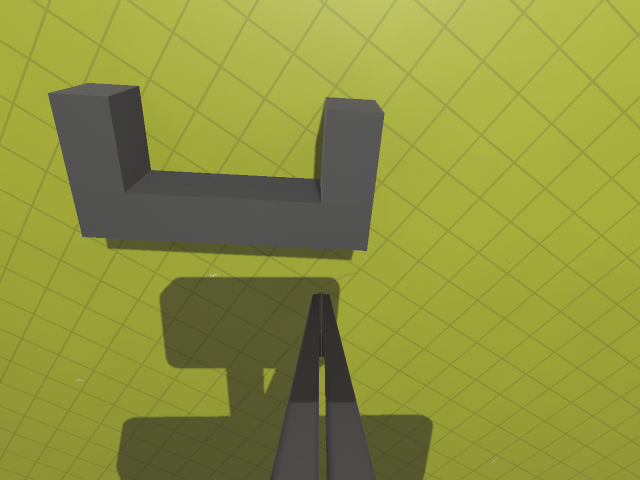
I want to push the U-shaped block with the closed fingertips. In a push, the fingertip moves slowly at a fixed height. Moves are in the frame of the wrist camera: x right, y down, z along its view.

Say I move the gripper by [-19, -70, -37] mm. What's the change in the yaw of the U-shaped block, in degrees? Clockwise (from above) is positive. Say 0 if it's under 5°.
-45

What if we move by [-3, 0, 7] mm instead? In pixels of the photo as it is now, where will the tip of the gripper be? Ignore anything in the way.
[315, 299]

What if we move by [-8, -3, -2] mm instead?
[300, 295]
